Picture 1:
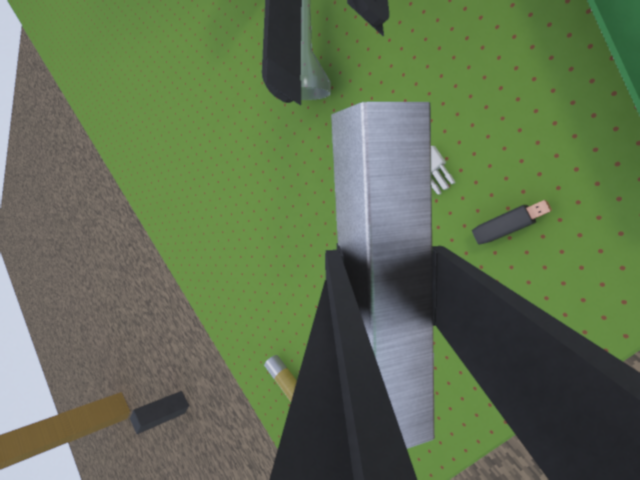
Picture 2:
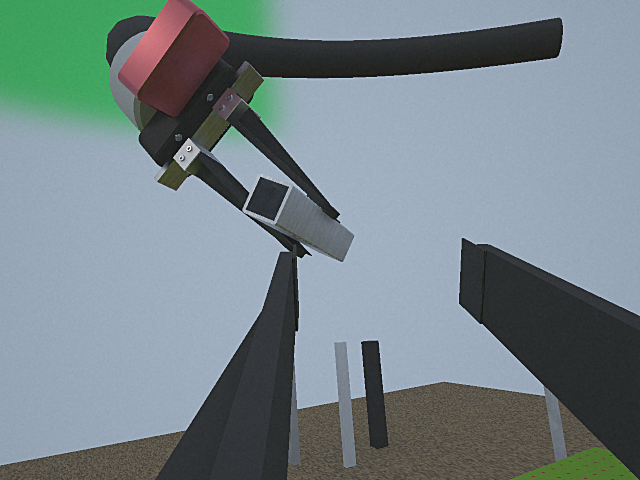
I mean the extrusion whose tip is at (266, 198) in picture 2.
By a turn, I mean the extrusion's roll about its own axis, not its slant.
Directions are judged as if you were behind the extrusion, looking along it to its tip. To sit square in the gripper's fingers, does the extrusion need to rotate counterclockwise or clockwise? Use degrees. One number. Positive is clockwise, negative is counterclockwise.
-20
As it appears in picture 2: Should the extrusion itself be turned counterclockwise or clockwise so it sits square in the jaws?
clockwise
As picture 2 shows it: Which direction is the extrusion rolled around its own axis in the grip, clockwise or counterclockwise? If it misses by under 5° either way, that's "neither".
counterclockwise
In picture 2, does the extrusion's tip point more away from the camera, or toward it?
toward
